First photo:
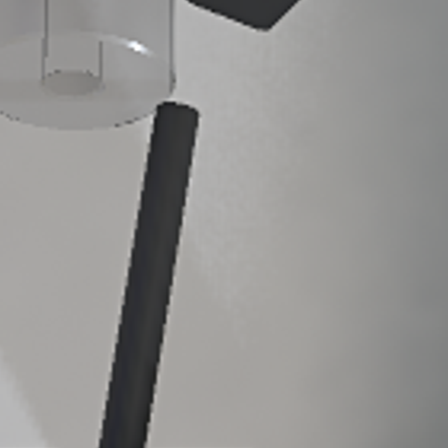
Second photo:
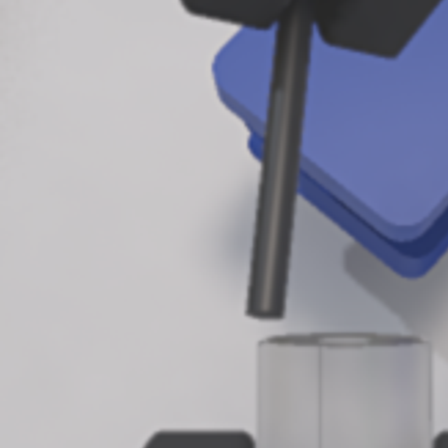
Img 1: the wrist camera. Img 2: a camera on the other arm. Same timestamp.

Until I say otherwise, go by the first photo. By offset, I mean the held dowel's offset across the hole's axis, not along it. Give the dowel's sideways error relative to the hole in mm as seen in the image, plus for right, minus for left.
+9.9 mm
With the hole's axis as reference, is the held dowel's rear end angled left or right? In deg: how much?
left, 9 degrees
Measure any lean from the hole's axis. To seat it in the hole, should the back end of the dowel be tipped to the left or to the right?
right
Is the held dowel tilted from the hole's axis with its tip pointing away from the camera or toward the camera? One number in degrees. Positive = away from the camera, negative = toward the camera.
-5
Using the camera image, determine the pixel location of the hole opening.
(72,86)
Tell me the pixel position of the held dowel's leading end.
(177,111)
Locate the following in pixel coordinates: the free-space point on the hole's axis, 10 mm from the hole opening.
(70,184)
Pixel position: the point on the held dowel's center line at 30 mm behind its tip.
(126,419)
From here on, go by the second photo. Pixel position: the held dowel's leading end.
(264,315)
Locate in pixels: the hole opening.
(345,340)
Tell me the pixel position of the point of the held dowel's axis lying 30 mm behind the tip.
(291,56)
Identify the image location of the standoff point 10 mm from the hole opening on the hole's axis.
(345,250)
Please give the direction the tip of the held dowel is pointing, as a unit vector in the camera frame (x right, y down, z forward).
[-0.08, 0.97, -0.22]
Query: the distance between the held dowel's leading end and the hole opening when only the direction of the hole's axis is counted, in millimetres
2.2 mm
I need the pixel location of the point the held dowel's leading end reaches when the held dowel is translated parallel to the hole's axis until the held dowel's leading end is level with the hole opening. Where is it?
(264,336)
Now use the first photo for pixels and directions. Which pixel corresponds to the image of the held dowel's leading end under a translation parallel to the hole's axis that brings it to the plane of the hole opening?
(177,90)
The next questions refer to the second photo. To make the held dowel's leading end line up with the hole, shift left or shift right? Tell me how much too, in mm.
right, 8.7 mm
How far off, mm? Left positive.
8.7 mm
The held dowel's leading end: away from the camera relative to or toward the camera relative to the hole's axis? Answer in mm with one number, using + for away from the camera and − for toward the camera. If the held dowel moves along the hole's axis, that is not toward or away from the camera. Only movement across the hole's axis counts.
-4.9
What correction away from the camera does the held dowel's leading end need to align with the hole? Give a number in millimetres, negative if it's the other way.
4.9
